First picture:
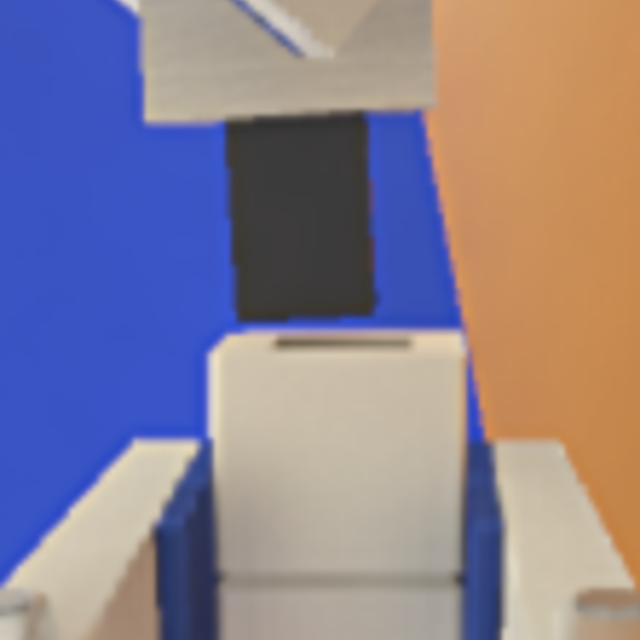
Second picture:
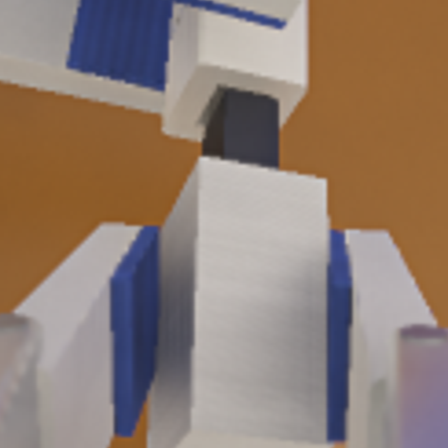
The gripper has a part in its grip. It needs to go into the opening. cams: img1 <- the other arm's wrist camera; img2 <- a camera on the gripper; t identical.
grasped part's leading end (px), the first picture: [308, 316]
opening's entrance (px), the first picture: [342, 343]
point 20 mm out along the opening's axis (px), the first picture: [340, 115]
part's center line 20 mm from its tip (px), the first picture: [295, 89]
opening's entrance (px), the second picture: [232, 110]
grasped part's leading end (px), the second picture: [239, 113]
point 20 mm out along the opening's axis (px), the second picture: [227, 220]
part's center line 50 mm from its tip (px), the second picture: [235, 413]
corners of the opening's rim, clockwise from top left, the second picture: [218, 84], [271, 95], [245, 135], [195, 124]
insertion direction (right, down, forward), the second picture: [0.02, -0.91, 0.41]
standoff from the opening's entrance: 2 mm
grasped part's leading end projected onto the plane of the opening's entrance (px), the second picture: [240, 101]
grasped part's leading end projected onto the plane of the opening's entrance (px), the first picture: [308, 342]

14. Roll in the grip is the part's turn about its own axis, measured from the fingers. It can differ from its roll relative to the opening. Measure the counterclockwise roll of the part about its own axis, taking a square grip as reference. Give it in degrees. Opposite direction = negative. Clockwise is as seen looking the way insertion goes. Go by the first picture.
-19.5

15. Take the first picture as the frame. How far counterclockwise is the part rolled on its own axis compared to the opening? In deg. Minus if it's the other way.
0.7

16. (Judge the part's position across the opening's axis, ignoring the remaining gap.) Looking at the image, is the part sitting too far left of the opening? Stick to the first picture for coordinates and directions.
Yes

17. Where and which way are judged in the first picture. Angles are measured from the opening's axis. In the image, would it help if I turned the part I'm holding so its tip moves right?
No

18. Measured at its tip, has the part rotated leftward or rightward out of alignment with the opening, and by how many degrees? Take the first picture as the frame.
Rightward, 2.7°
